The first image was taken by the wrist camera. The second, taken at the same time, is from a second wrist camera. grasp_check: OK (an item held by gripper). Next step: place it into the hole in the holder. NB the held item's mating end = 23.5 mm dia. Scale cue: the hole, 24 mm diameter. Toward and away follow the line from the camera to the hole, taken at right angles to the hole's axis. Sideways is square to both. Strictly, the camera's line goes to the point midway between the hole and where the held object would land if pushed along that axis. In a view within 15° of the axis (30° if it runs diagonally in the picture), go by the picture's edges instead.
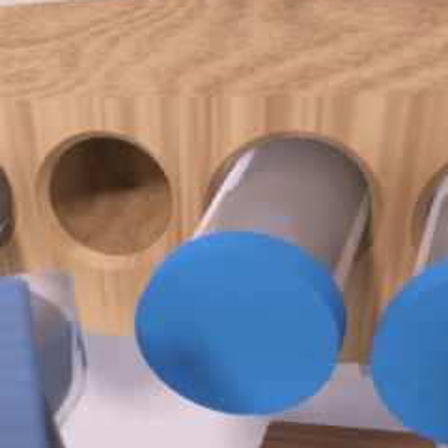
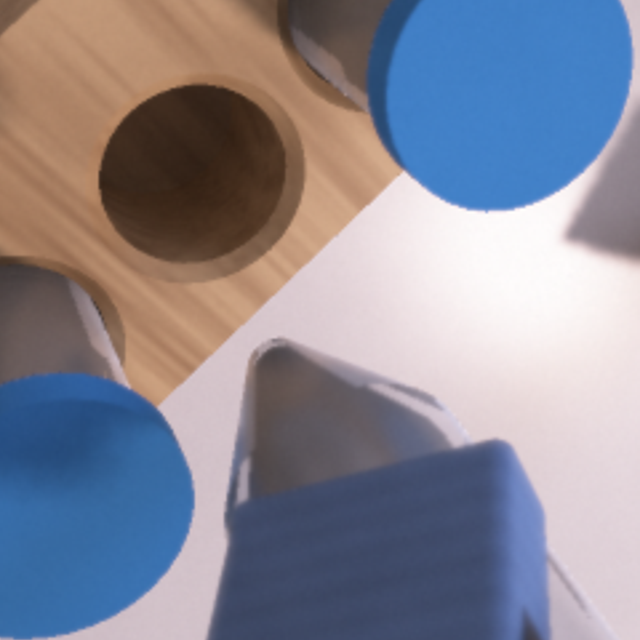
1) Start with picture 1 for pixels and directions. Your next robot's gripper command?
Tilt the item's tail end 7° further from the camera, pivoting on its tip. Move the item 2 mm to the left and 7 mm further from the camera. Then guide it straight in.
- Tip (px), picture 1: (57, 286)
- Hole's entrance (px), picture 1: (105, 204)
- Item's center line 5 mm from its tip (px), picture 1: (46, 302)
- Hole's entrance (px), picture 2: (199, 181)
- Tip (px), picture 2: (274, 361)
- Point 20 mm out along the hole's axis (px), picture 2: (243, 241)
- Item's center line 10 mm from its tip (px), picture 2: (307, 418)
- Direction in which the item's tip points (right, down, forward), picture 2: [-0.42, -0.48, 0.77]
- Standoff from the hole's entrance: 34 mm
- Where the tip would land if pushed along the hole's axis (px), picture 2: (193, 237)
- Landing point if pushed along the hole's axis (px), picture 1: (132, 179)
